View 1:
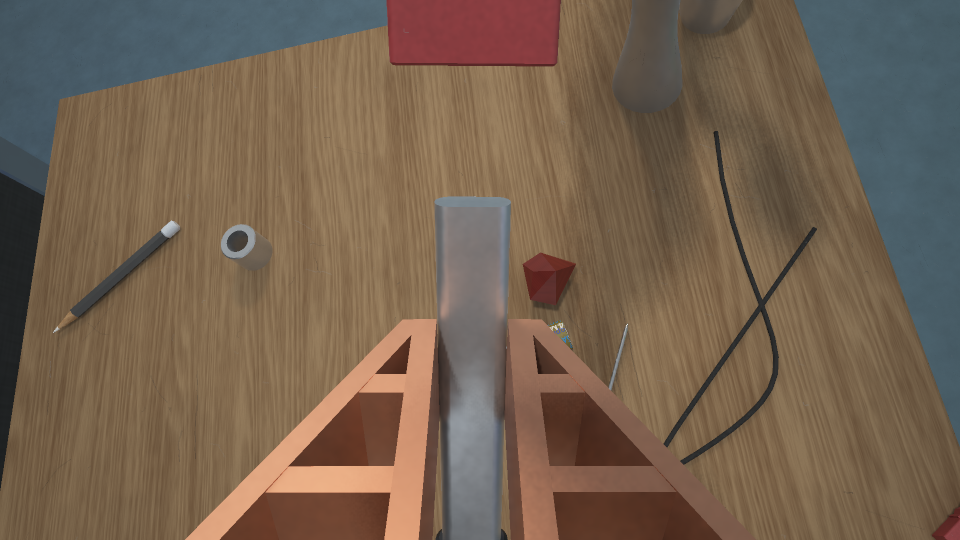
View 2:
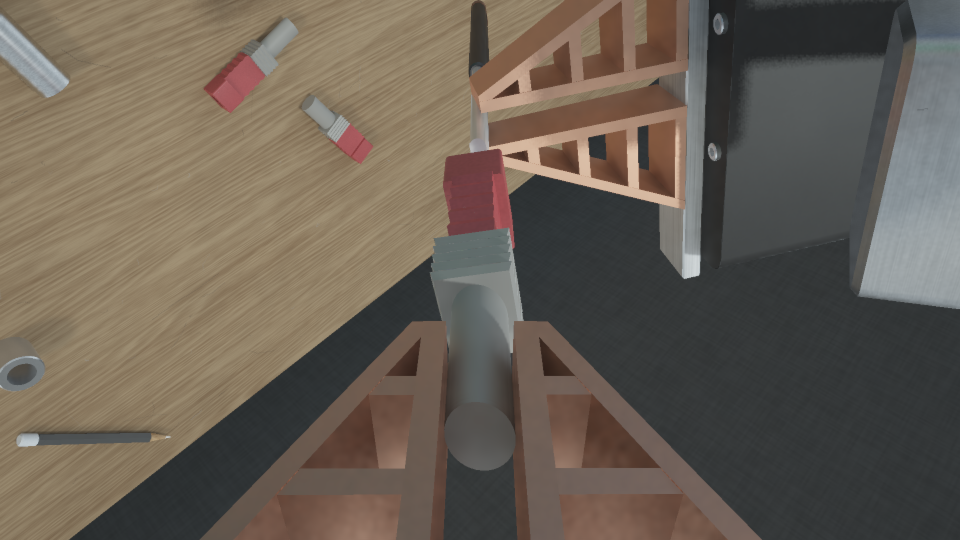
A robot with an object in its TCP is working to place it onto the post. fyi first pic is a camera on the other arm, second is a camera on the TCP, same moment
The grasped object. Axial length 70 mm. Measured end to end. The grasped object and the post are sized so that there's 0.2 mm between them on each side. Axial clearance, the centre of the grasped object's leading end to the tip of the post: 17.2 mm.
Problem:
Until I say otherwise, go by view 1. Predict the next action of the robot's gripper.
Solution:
It's lined up and straight, so push it straight on.

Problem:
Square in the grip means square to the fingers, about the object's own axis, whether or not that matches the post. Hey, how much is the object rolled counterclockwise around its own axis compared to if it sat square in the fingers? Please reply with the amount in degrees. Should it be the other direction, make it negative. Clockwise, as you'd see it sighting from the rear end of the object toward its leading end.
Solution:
+9.3

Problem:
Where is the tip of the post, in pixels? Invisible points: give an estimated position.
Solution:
[472, 201]

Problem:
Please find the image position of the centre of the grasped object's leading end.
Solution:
[473, 59]

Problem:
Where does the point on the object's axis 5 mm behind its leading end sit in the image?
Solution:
[473, 12]

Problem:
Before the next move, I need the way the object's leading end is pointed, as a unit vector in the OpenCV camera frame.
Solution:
[-0.01, 0.91, 0.42]

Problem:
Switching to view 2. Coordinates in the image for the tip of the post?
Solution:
[479, 156]

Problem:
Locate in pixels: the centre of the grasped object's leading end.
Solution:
[479, 189]

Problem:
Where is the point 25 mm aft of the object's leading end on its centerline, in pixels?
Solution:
[479, 249]

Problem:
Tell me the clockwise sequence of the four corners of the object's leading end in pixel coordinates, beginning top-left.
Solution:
[444, 156], [501, 147], [512, 220], [459, 227]

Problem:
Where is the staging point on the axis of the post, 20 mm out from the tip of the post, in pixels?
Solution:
[479, 195]

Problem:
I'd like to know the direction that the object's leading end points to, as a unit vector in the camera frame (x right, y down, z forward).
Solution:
[0.00, -0.56, 0.83]

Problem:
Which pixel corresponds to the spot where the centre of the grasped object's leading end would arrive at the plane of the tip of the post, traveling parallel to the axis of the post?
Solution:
[479, 156]

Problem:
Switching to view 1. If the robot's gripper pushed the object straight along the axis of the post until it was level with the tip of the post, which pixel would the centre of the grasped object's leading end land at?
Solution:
[473, 201]
